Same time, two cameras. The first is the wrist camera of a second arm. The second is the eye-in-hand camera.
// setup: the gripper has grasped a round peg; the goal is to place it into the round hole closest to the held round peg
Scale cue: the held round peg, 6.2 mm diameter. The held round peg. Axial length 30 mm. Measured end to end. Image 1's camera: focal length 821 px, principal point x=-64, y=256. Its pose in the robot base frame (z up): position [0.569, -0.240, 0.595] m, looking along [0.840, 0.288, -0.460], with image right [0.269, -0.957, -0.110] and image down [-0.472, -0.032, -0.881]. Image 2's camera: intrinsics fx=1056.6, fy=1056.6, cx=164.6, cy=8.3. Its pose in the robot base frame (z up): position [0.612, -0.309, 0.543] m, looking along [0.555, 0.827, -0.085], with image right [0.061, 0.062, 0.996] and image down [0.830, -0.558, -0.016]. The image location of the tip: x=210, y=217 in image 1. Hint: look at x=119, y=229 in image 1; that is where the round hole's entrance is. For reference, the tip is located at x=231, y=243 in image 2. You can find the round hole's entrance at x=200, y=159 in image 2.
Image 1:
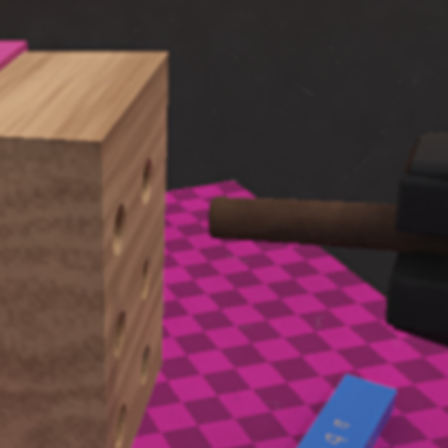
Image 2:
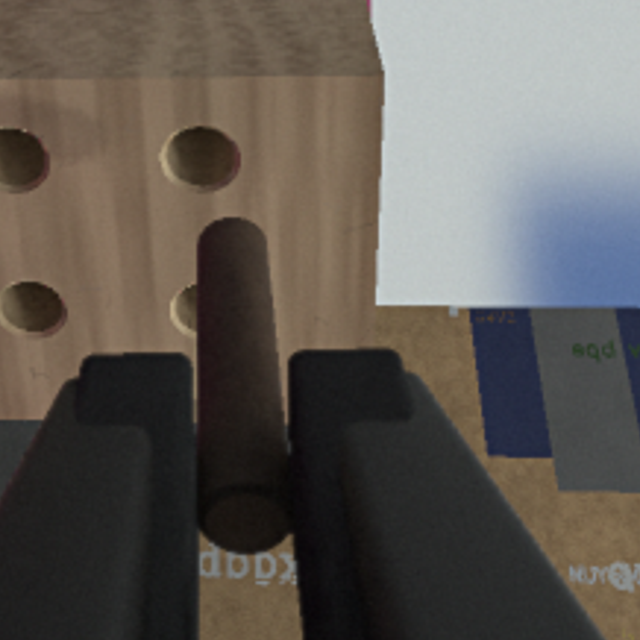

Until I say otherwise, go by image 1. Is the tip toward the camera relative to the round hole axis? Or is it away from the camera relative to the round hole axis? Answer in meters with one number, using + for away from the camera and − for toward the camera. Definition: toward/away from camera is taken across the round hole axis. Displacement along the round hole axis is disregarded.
-0.0013
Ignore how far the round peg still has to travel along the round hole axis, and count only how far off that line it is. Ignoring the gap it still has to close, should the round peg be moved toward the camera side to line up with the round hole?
No
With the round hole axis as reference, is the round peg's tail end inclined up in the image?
yes
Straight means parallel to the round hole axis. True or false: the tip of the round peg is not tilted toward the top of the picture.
True
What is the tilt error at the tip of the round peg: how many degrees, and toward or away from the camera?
2° away from the camera
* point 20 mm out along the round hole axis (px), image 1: x=258, y=243
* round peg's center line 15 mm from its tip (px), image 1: x=325, y=223
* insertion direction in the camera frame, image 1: [-0.90, -0.11, 0.42]
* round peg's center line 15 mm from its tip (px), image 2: x=237, y=361
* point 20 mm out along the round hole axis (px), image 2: x=190, y=291
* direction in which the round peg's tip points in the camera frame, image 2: [0.03, -0.39, 0.92]
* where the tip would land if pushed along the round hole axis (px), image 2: x=233, y=161
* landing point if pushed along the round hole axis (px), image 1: x=119, y=209
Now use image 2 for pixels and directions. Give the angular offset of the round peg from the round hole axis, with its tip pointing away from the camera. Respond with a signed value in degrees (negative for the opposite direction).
2
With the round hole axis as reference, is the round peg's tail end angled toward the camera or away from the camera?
toward
